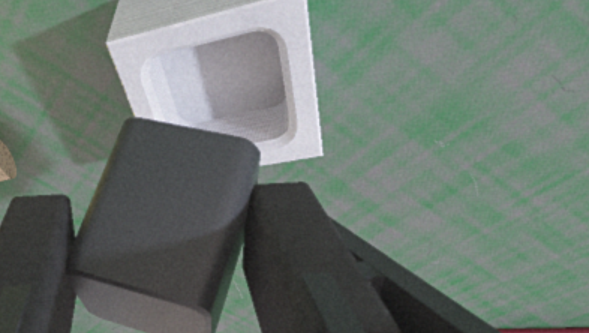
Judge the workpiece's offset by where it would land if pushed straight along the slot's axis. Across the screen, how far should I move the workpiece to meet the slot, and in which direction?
4.1 mm to the right

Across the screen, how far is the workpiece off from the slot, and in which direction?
4.1 mm to the left

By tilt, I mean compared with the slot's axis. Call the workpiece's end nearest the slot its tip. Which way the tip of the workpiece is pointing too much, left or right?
It points too much to the right.

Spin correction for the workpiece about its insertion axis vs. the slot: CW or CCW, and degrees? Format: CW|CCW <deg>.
CCW 15

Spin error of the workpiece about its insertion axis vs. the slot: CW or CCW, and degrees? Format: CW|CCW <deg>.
CW 15

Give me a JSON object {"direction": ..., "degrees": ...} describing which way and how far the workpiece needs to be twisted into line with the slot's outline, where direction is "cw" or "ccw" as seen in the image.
{"direction": "ccw", "degrees": 15}

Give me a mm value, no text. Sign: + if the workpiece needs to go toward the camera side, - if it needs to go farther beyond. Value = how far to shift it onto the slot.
0.9

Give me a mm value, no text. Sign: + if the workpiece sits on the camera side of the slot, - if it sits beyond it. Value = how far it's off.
-0.9

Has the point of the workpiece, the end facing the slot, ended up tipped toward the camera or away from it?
Toward the camera
